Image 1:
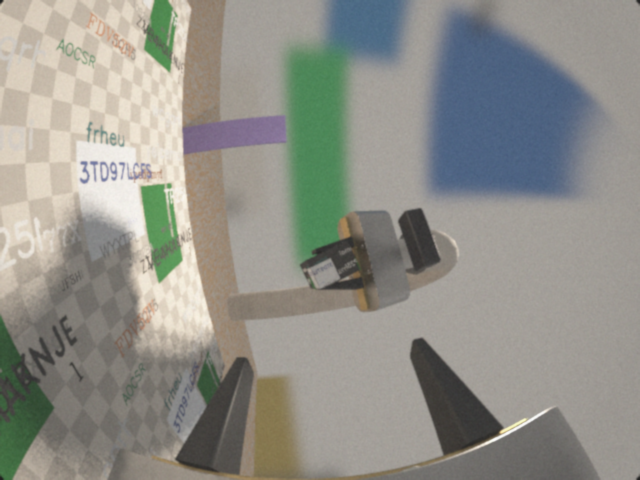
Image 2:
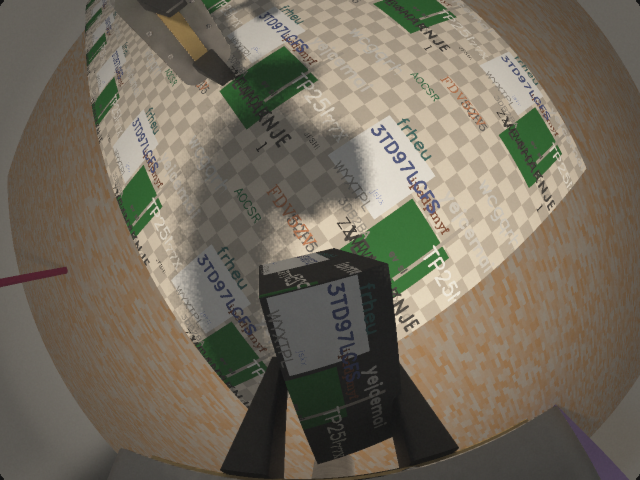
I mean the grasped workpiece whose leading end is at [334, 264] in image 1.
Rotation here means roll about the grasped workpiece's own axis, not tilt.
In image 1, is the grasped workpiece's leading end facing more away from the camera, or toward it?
Toward
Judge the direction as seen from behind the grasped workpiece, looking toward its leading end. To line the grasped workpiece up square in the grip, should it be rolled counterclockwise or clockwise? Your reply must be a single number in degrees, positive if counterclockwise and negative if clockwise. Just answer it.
14
